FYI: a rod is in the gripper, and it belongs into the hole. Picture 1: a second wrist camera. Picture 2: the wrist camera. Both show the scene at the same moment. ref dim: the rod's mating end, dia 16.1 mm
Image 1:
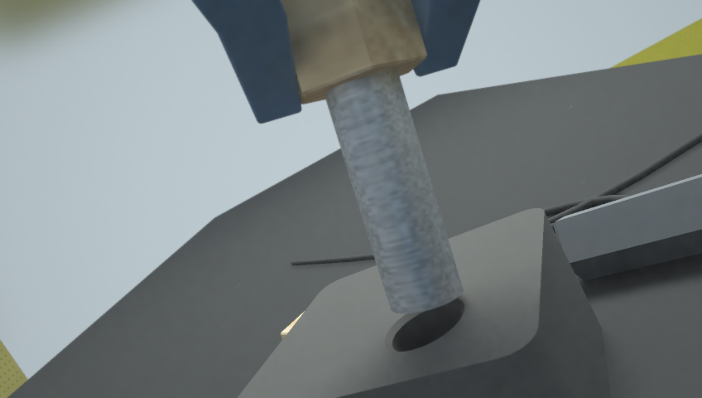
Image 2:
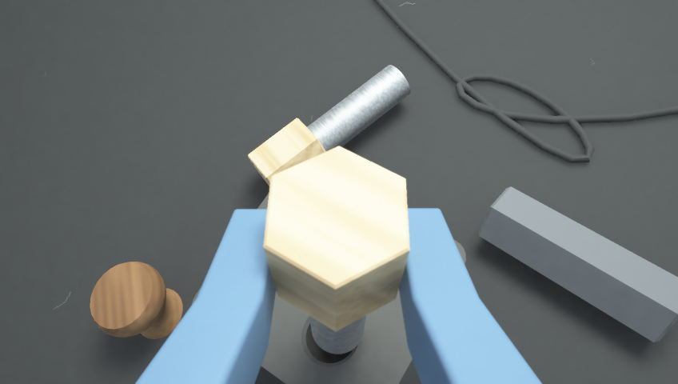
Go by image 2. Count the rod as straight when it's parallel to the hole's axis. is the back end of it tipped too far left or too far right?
right
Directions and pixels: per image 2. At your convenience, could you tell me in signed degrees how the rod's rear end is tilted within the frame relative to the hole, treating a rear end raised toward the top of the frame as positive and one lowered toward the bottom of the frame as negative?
+3°
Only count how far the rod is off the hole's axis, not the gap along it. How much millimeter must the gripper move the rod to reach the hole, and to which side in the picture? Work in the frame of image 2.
3.3 mm to the left
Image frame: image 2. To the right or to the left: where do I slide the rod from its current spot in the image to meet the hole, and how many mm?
To the left, 3.3 mm
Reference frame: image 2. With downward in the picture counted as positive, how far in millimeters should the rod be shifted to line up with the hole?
+1.5 mm
